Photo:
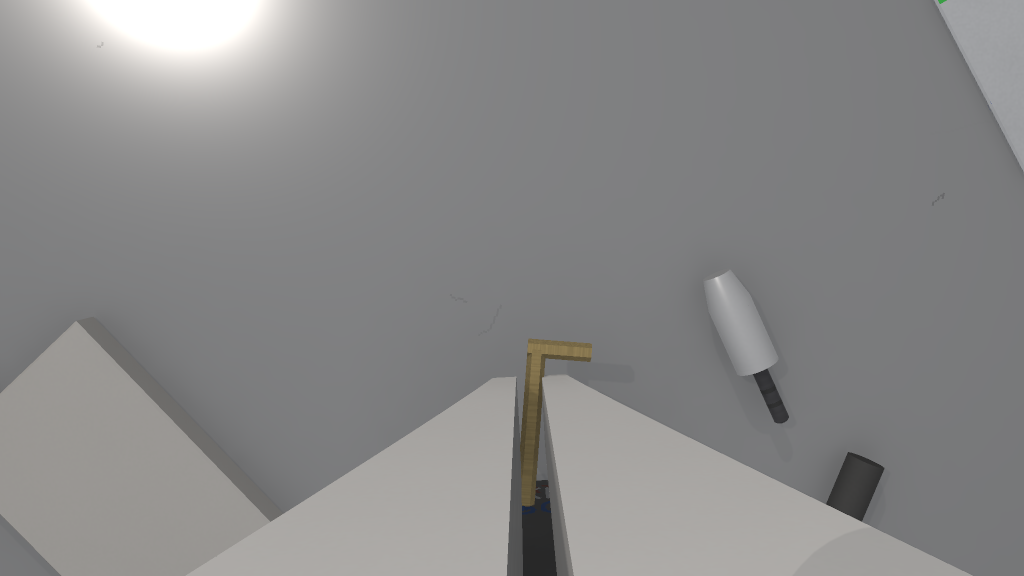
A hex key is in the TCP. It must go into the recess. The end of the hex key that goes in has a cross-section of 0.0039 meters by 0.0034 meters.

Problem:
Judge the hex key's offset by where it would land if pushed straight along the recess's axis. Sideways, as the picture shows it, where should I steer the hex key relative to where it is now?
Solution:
Further left
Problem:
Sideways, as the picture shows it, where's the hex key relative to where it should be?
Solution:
Too far right
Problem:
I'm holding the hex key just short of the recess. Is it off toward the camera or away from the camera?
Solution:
It's off away from the camera.
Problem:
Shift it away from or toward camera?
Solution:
Toward
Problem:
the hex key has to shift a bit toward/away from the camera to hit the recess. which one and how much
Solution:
toward, 1.2 mm
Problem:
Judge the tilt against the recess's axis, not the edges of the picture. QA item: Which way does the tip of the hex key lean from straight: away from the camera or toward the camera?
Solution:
The tip leans 8.0° toward the camera.
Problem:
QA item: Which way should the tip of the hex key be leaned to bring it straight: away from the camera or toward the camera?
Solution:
The tip should be leaned 8.0° away from the camera.
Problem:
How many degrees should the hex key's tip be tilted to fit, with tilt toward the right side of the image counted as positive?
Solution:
7.8°
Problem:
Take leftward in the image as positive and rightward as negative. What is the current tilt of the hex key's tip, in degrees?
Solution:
7.8°
